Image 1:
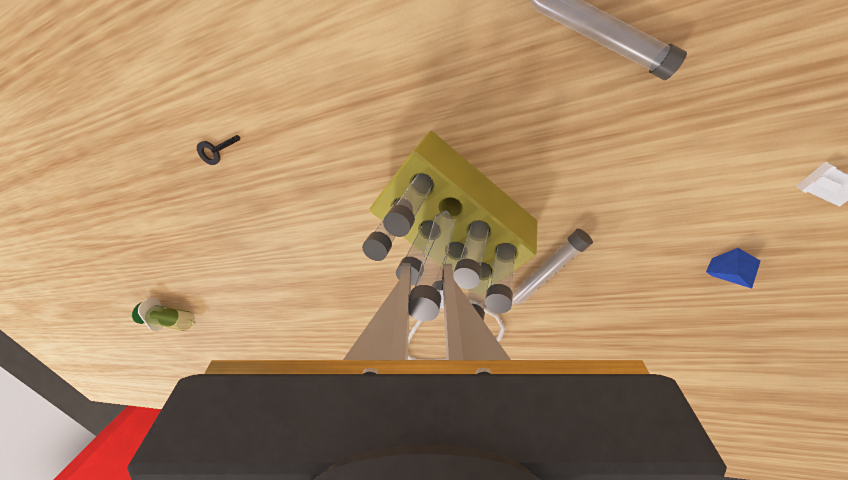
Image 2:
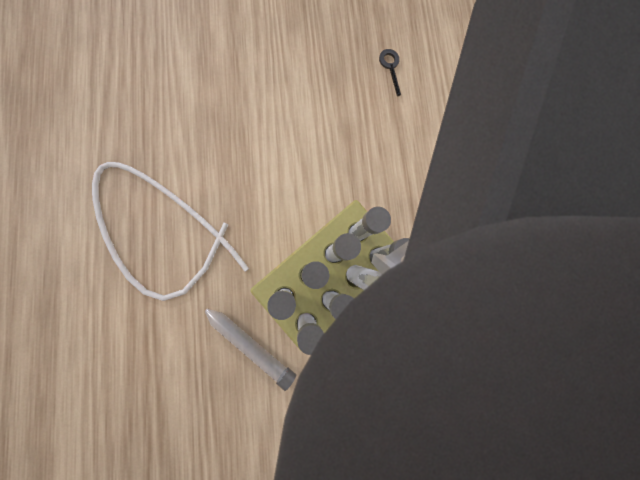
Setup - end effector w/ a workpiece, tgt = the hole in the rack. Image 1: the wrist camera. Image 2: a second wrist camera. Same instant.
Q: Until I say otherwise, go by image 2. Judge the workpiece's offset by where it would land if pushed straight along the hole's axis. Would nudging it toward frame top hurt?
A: Yes
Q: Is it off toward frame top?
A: Yes
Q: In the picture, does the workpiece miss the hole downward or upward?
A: It misses upward in the picture.
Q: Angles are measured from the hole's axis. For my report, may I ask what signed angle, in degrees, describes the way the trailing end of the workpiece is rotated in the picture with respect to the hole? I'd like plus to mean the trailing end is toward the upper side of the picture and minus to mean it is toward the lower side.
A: -6°
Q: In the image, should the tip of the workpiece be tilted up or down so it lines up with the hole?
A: down
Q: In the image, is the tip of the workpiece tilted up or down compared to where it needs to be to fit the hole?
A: up
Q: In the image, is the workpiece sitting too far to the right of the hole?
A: No
